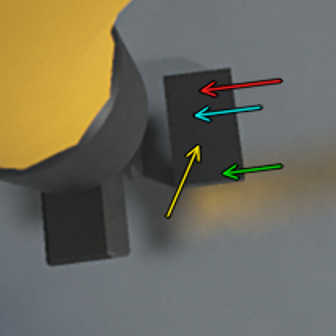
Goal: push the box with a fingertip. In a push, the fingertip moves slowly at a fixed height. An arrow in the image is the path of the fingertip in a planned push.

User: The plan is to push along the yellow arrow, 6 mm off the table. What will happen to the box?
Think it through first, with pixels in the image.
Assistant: The push goes from (167, 216) to (197, 146).
In the image, it goes mostly up.
The center of mass is at (204, 129).
The push's line passes through the center of mass.
Pushing up, through the center of mass, slides it with almost no turn.
Answer: It slides along with almost no turn.
